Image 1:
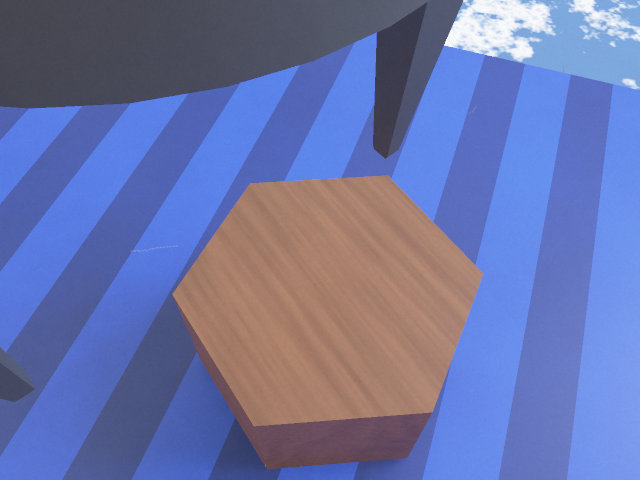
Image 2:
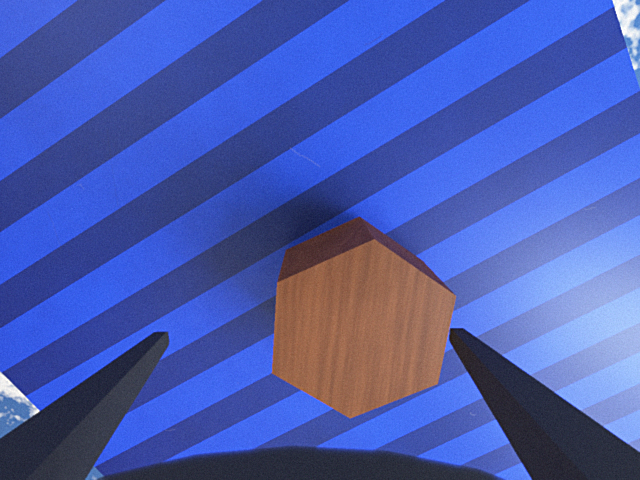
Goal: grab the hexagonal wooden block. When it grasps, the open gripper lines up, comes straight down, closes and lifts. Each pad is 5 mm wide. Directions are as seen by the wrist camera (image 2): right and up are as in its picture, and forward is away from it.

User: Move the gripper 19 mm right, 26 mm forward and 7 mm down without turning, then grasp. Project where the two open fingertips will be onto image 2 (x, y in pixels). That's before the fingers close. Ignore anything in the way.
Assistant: (244, 336) and (471, 333)

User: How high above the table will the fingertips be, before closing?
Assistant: 38 mm

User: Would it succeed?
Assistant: Yes.

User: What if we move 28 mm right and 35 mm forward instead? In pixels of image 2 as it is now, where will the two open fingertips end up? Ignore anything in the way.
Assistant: (270, 313) and (482, 311)

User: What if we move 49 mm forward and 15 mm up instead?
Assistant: (214, 275) and (408, 273)

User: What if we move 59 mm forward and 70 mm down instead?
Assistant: (221, 445) and (404, 442)

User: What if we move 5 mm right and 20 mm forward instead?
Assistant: (204, 322) and (442, 319)

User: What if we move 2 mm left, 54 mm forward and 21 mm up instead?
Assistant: (214, 260) and (403, 259)

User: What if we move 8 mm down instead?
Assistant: (168, 363) and (449, 359)
